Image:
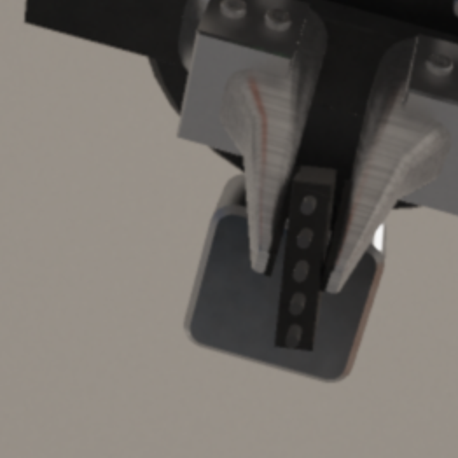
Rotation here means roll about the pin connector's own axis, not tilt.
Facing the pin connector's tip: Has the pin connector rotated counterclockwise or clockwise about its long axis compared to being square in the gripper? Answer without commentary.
counterclockwise

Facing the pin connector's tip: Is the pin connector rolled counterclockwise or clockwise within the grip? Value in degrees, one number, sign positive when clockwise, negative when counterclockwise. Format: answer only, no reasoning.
-9.2
